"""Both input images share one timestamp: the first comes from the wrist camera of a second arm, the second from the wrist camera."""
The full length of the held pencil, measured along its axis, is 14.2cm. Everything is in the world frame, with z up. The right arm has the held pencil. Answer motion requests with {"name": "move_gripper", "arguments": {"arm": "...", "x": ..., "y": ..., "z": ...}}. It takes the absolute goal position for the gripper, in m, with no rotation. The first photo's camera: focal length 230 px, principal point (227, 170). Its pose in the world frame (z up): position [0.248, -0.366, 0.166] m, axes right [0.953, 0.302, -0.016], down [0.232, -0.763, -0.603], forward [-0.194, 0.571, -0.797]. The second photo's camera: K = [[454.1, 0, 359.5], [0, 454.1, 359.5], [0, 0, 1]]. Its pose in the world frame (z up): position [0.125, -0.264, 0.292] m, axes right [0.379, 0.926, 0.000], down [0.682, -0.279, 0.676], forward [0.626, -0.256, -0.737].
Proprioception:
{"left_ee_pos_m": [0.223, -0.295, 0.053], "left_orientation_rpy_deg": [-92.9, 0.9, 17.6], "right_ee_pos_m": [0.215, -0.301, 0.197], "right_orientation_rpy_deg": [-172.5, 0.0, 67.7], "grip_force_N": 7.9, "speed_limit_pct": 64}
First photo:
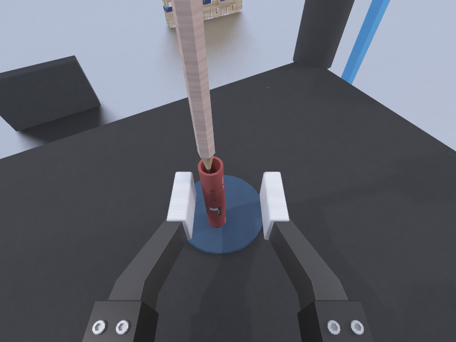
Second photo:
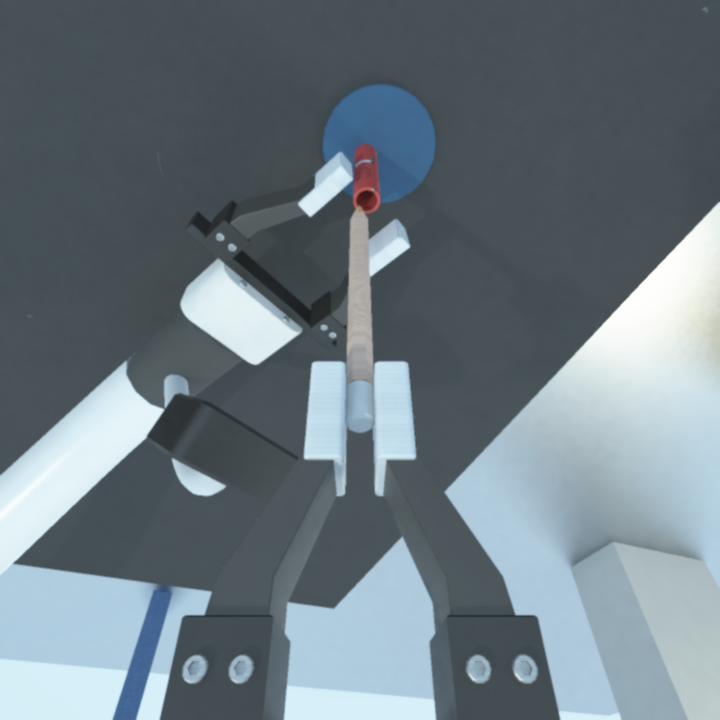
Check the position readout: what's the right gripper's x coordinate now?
0.215 m
